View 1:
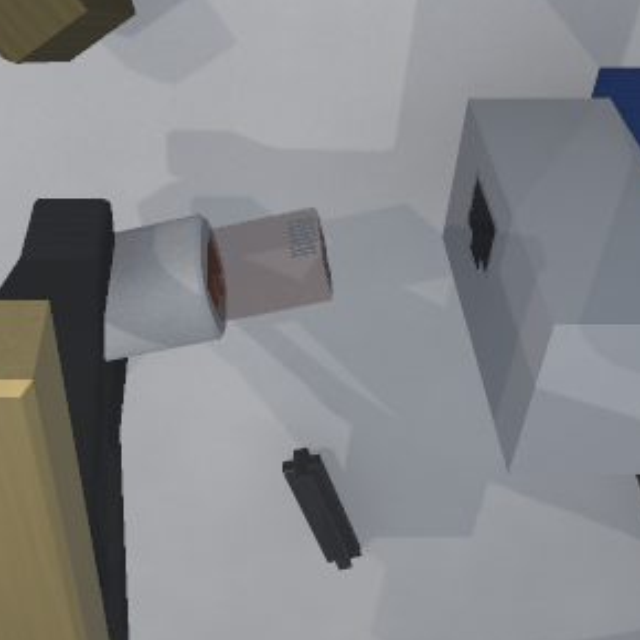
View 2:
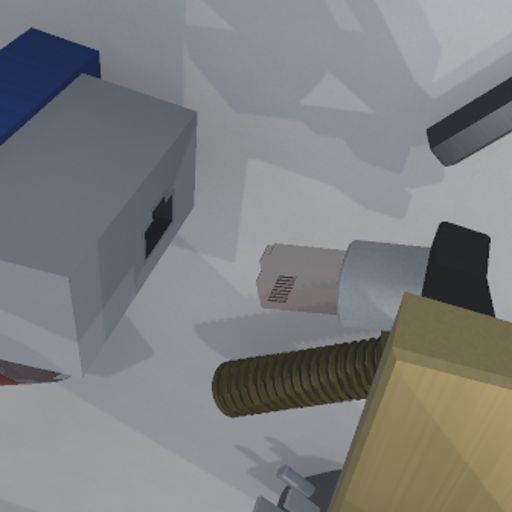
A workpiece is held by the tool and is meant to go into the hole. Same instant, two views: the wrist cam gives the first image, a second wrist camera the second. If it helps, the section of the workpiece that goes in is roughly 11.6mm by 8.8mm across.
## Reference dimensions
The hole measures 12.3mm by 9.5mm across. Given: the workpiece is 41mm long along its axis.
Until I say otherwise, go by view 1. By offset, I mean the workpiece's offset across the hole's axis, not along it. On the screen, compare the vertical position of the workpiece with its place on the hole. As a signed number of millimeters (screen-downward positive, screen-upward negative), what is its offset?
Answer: +3.7 mm

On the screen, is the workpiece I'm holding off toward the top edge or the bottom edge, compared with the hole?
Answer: bottom

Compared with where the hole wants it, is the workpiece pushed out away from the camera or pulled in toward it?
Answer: Pulled in

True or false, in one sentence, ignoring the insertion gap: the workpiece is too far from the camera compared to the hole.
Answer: False, it is not too far from the camera.

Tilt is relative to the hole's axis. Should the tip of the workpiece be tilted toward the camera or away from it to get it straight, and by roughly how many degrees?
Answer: Away from the camera, 9°

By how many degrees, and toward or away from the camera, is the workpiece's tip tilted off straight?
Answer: 9 degrees, toward the camera.

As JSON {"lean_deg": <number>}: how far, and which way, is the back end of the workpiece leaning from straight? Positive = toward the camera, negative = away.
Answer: {"lean_deg": -9}

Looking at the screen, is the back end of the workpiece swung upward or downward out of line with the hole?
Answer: downward

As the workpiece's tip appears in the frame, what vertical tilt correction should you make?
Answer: Tip tilted down
